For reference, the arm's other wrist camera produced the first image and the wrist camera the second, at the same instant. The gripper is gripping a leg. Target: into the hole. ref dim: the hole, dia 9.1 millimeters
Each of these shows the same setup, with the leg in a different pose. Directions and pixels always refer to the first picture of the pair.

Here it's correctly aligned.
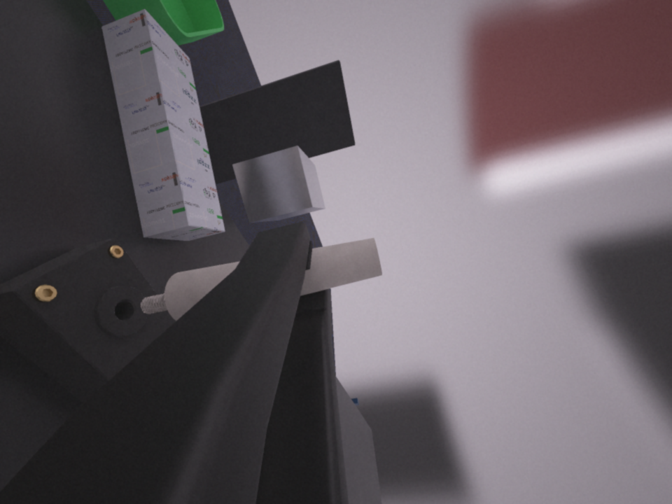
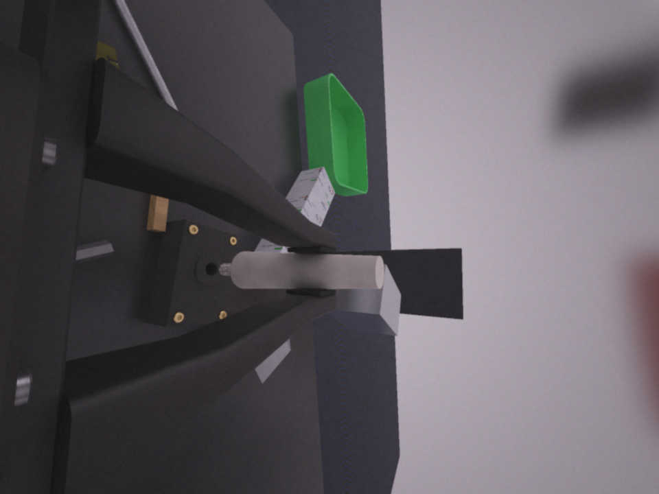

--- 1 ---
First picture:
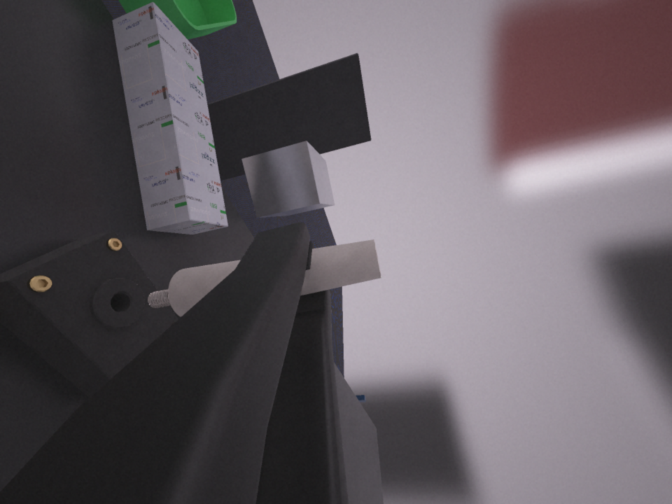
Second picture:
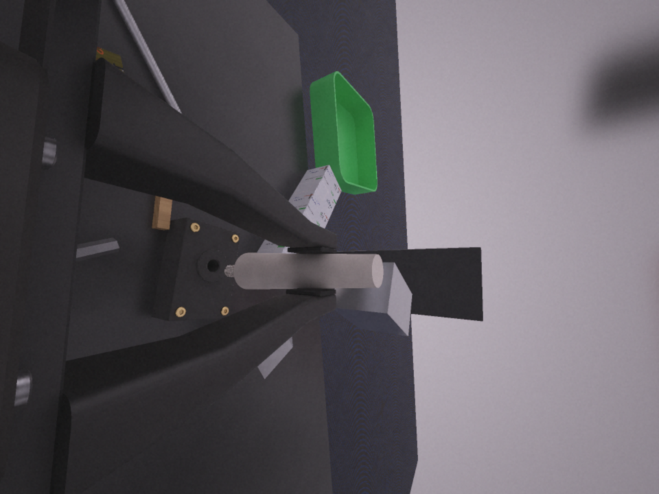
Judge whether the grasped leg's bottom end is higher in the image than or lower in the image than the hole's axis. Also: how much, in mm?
1.6 mm lower
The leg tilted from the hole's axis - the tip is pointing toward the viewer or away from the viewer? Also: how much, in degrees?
0°
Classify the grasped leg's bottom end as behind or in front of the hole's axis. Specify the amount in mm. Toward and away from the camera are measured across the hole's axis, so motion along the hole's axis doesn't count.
3.5 mm behind
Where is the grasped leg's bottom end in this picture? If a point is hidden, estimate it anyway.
(155, 299)
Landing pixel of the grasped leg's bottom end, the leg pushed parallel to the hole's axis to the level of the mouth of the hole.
(129, 304)

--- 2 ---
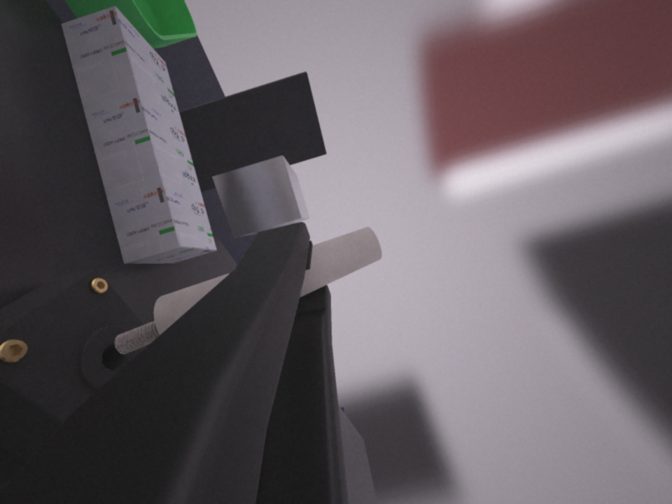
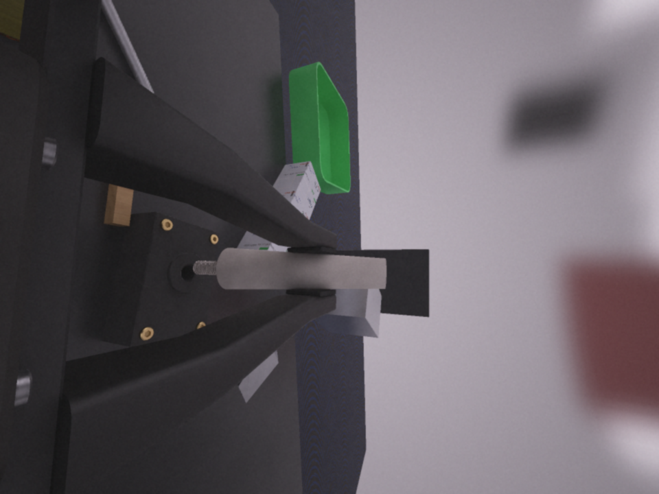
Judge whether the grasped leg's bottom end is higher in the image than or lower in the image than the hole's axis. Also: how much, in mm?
3.7 mm higher
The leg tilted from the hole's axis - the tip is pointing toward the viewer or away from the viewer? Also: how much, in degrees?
9° toward
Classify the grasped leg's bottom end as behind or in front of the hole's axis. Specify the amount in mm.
0.7 mm in front
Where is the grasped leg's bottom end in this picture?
(122, 344)
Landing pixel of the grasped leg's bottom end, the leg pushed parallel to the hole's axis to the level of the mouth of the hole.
(112, 347)

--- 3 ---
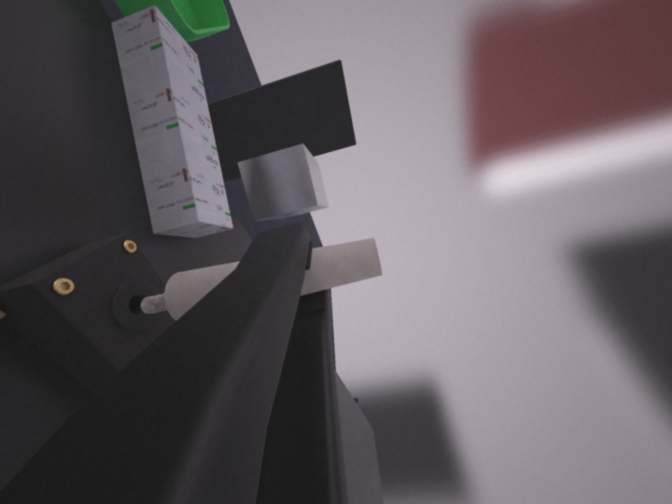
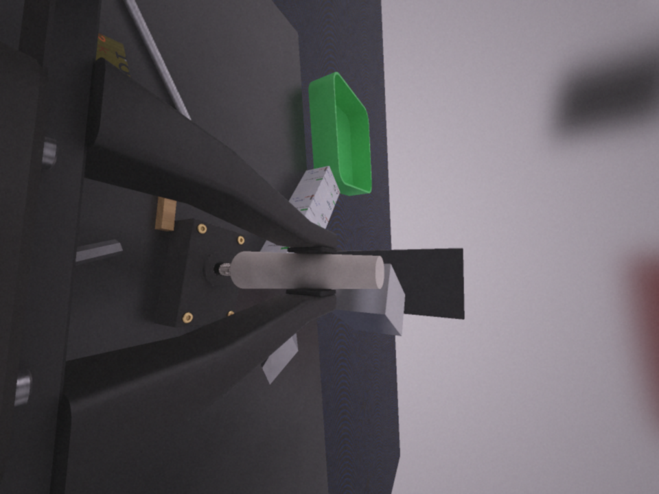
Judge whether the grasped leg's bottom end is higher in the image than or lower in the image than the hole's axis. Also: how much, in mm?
1.1 mm lower
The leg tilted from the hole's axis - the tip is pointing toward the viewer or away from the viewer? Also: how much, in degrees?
0°
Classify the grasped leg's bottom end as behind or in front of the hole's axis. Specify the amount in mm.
0.9 mm in front
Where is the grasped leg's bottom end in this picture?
(148, 305)
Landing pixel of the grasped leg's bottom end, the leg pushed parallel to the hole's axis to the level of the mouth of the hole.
(138, 307)

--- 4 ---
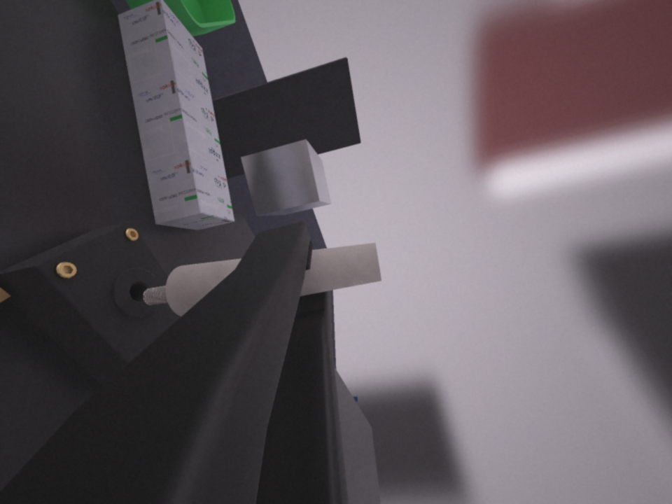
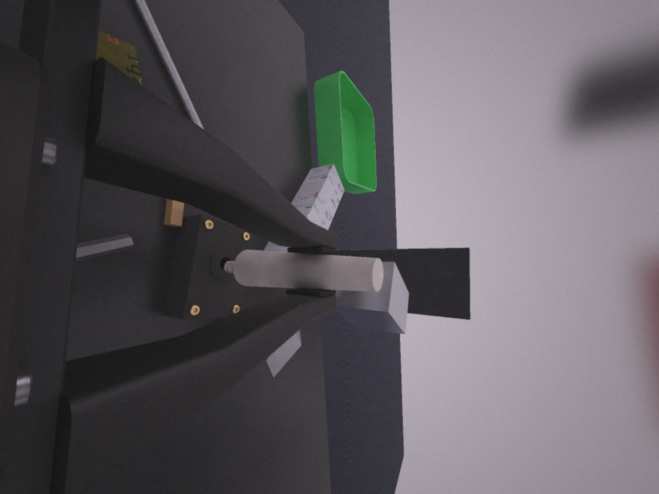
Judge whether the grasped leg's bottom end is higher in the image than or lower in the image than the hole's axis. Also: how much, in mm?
3.0 mm lower
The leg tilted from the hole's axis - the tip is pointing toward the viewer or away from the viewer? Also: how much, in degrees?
1° away
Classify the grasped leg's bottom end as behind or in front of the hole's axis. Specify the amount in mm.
0.8 mm in front
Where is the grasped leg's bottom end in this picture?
(150, 296)
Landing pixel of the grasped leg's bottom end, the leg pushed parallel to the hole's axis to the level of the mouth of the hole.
(140, 298)

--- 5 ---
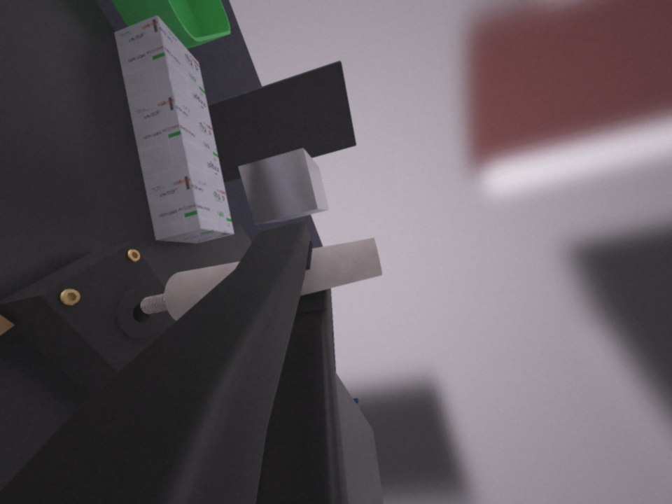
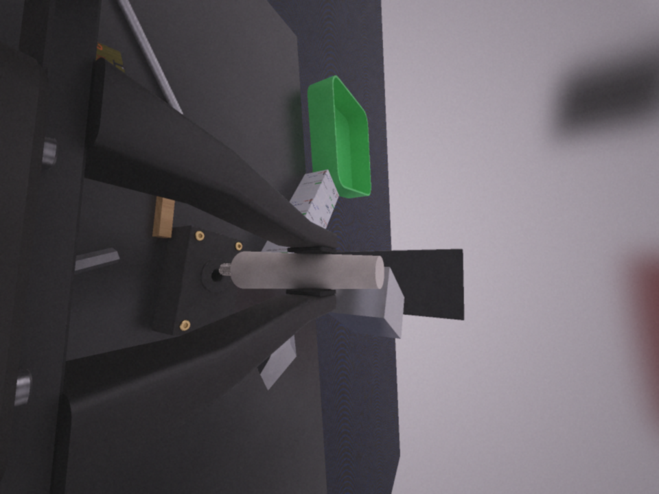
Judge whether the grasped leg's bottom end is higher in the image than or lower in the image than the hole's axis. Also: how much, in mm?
2.9 mm higher
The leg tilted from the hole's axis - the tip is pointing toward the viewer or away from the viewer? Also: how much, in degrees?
0°
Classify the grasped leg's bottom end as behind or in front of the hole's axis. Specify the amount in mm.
3.2 mm in front
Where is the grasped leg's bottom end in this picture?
(148, 305)
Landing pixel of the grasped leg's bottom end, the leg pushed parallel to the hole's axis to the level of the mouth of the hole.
(135, 308)
